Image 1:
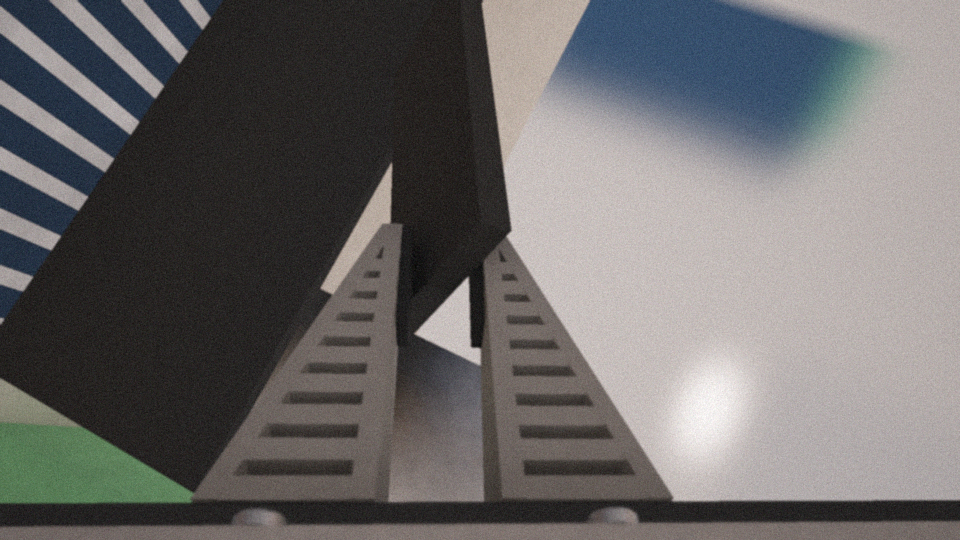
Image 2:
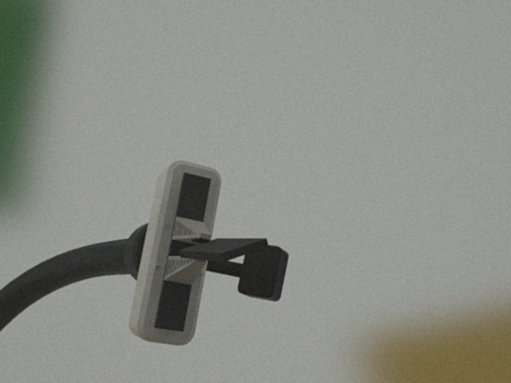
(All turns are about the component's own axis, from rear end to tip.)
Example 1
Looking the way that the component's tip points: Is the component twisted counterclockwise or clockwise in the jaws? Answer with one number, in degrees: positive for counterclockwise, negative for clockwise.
-28
